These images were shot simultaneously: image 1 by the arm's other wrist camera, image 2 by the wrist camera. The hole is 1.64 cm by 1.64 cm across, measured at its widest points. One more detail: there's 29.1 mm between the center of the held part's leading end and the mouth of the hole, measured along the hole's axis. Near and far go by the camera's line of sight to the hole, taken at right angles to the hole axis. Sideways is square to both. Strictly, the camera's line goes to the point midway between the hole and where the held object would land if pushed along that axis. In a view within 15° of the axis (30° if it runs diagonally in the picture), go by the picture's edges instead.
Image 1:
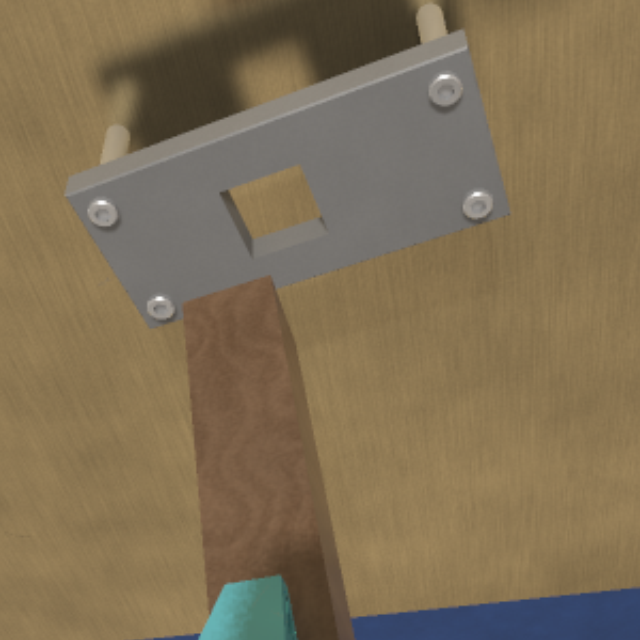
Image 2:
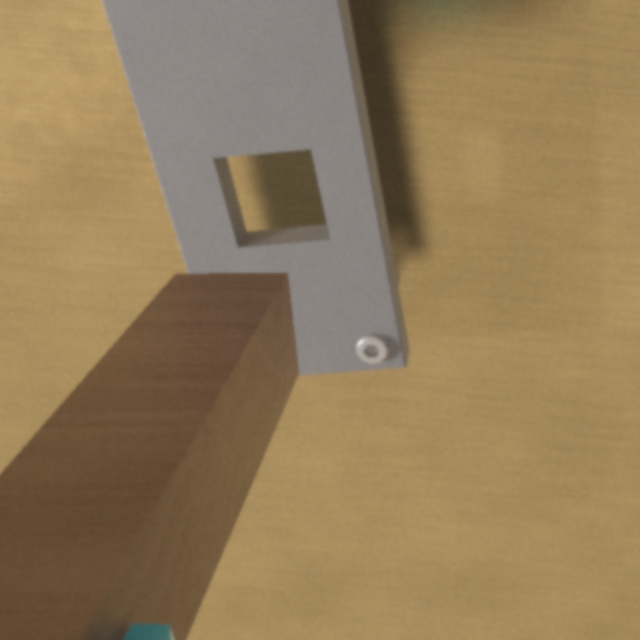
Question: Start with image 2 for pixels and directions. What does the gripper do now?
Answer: Tilt the held part's back end 3 degrees to the right and 6 degrees away from the viewer, pivoting on its tip. Twist it 5 degrees anticlockwise, as seen from its back end. Move the held part 3.8 mm to the left and 5.4 mm toward the viewer. Then slide it straight in.
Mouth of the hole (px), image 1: (275, 213)
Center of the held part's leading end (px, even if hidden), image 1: (239, 320)
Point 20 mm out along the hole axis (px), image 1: (275, 277)
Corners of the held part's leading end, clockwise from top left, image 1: (188, 302), (266, 277), (289, 338), (215, 360)
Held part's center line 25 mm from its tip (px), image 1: (254, 417)
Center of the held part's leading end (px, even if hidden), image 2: (240, 322)
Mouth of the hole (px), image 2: (273, 200)
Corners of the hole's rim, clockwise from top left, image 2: (212, 158), (311, 149), (330, 239), (237, 247)
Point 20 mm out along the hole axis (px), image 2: (244, 253)
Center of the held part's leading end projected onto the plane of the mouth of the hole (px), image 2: (281, 235)
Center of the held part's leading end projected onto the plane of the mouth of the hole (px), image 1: (243, 224)

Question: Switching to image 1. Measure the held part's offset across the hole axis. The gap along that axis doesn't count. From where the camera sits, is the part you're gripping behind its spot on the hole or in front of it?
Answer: Behind
